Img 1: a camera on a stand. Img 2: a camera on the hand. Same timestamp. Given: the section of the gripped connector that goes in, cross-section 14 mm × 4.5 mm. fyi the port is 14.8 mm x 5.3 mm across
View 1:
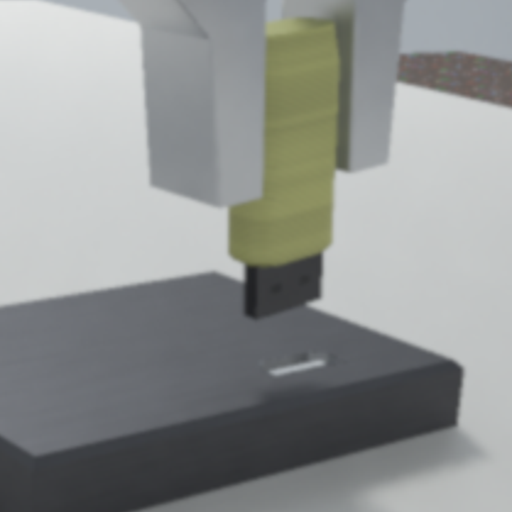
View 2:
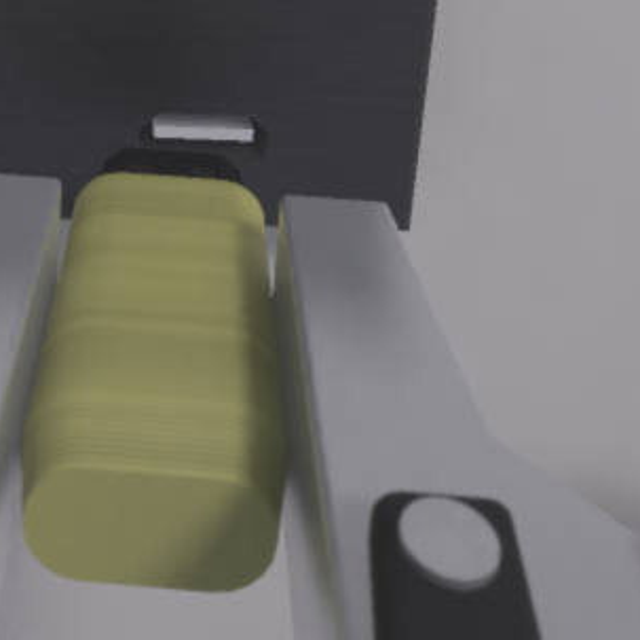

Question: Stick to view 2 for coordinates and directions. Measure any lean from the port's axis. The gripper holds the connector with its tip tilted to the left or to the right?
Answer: The tip is tilted to the right.
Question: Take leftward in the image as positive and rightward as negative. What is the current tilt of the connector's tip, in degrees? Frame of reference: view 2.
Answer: -6°
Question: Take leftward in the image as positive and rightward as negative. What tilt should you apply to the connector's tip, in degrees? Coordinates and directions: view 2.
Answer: 6°
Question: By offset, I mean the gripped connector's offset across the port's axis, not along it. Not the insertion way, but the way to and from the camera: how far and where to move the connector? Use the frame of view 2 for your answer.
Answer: 2.0 mm farther from the camera
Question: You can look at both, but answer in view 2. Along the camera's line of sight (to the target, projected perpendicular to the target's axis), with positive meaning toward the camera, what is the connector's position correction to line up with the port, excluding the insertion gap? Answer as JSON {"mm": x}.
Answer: {"mm": -2.0}
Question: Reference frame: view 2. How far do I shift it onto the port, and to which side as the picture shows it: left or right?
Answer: 4.0 mm to the right
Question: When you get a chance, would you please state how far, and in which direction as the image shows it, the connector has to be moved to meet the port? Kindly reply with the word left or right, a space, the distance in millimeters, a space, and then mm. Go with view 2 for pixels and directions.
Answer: right 4.0 mm
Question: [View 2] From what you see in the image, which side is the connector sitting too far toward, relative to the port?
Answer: The left
